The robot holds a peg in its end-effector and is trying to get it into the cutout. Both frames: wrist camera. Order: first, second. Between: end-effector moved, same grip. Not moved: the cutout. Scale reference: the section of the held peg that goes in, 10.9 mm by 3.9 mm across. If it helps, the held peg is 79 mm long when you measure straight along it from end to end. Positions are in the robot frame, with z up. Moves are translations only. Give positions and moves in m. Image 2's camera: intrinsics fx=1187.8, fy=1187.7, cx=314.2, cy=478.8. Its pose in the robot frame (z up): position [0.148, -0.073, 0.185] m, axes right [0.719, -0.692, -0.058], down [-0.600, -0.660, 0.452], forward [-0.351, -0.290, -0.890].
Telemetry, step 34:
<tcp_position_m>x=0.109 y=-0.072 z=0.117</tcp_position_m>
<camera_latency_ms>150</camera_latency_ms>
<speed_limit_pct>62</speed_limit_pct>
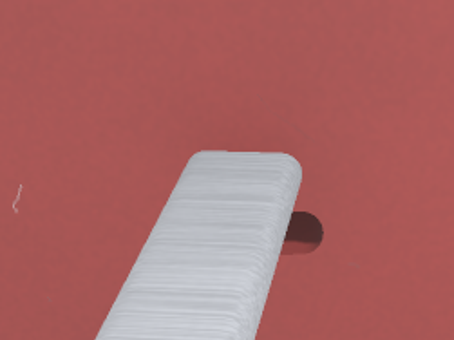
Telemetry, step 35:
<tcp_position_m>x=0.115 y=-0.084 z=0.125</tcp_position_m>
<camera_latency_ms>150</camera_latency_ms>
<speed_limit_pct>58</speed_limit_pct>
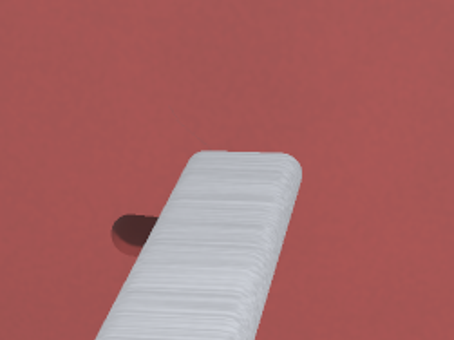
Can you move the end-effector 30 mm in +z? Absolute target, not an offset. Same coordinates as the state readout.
x=0.115 y=-0.084 z=0.155
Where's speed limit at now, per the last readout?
58%
